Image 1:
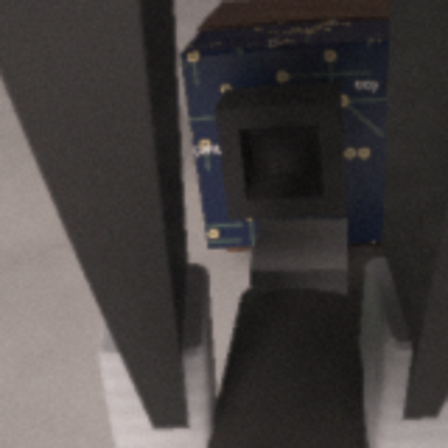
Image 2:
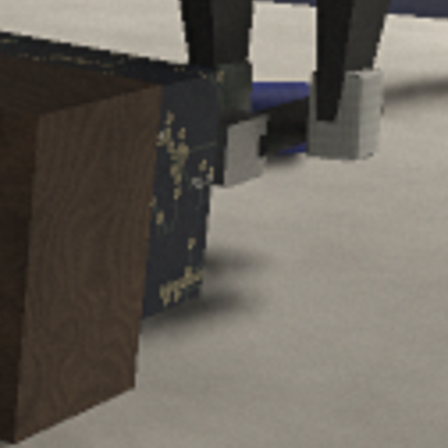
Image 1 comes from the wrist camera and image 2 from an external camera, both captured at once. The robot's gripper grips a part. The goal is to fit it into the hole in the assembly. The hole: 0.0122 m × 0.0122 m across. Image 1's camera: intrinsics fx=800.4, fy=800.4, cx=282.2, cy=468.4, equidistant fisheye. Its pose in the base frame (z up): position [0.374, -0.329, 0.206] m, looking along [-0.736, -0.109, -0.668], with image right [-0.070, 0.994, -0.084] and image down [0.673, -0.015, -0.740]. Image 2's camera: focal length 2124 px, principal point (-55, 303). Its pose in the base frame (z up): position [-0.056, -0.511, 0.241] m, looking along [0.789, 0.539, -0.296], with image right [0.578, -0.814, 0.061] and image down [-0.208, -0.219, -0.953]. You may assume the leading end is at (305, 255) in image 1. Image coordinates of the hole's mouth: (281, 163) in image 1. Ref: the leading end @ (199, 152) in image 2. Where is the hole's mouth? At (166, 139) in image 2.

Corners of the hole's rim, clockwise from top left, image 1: (238, 129), (318, 124), (323, 197), (246, 200)
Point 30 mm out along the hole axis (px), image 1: (264, 248)
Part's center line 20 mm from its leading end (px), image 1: (297, 334)
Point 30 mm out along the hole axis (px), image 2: (248, 115)
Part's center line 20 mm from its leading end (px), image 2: (250, 136)
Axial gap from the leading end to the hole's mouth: 20.2 mm
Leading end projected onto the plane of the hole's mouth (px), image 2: (142, 170)
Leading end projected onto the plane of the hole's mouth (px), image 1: (311, 198)
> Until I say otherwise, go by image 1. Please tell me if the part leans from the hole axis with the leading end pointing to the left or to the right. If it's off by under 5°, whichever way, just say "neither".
neither
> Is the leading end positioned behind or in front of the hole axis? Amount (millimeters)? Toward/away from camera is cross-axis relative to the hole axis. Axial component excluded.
5.2 mm behind
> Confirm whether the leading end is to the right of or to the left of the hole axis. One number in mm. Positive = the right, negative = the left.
5.4
